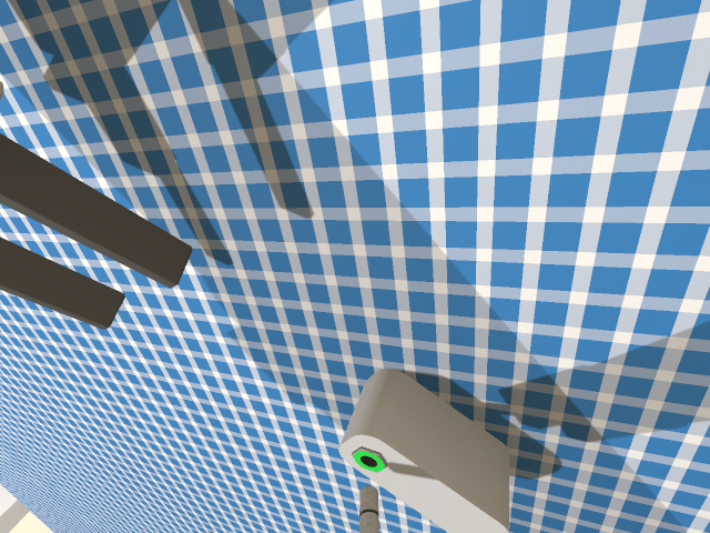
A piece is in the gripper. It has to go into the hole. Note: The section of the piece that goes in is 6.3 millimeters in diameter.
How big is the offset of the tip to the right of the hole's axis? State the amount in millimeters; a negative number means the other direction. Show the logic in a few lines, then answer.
Tip at (368, 489), hole at (368, 461)
Gap along the axis ≈ 8.6 mm
Pushed straight in, it lands at (375, 466)
Its miss has a component of 8.2 px right
Scale that way ≈ 2.78 px/mm
Offset = 8.2 / 2.78 = 2.9 mm
=> 2.9

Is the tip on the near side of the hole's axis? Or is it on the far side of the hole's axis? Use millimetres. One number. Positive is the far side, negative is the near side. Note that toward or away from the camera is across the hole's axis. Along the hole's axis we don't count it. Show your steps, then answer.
Tip at (368, 489), hole at (368, 461)
Gap along the axis ≈ 8.6 mm
Pushed straight in, it lands at (375, 466)
Its miss has a component of 2.0 px to the far side
Scale that way ≈ 1.4 px/mm
Offset = 2.0 / 1.4 = 1.4 mm
=> 1.4

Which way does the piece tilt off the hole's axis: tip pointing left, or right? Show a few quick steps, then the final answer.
Tip at (368, 489)
10 mm back along its center line: (369, 518)
If it were straight, that would be at (359, 519)
The difference has a component of 8.8 px right
At about 3.14 px/mm, that's 8.8 / 3.14 = 2.8 mm
Its back end leans asin(2.8 / 10) = 16° that way, so its tip points left
=> Left

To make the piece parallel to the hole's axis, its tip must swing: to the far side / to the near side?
Near side
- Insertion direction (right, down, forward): [0.33, -0.53, 0.78]
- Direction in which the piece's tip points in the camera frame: [0.02, -0.40, 0.92]
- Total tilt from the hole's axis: 21 degrees
